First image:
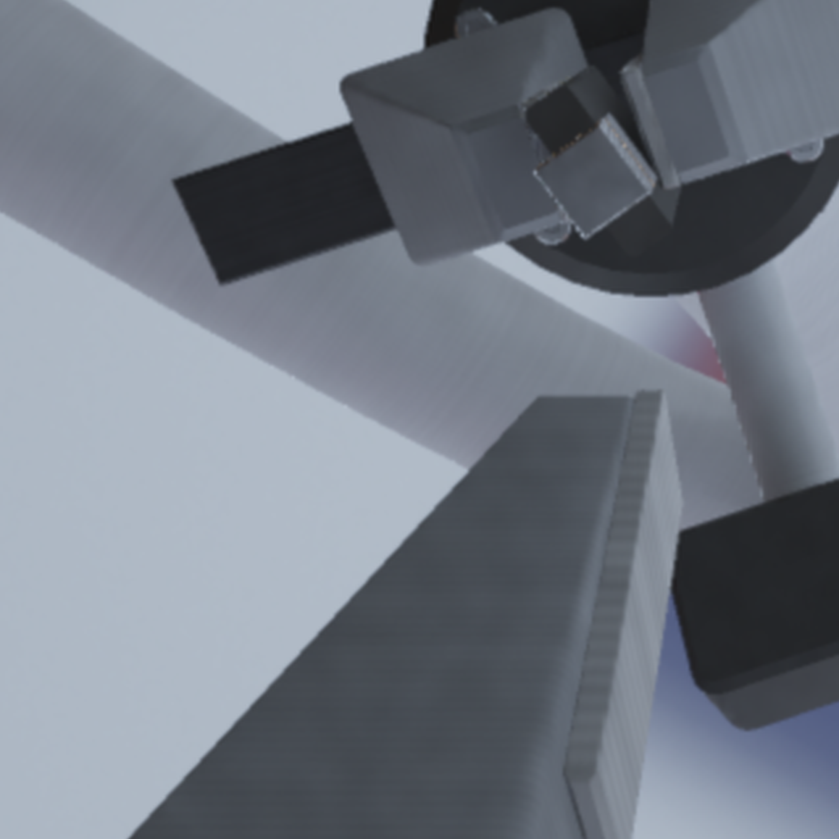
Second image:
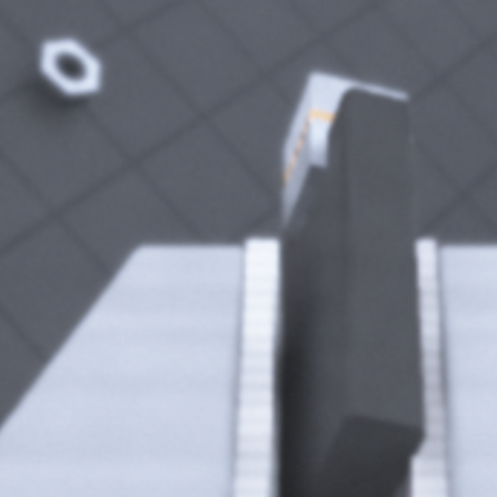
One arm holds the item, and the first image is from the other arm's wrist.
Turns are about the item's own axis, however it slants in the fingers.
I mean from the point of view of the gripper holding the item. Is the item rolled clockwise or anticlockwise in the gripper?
Clockwise

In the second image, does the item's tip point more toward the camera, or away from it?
Away

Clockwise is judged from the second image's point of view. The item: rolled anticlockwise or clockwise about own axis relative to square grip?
Clockwise
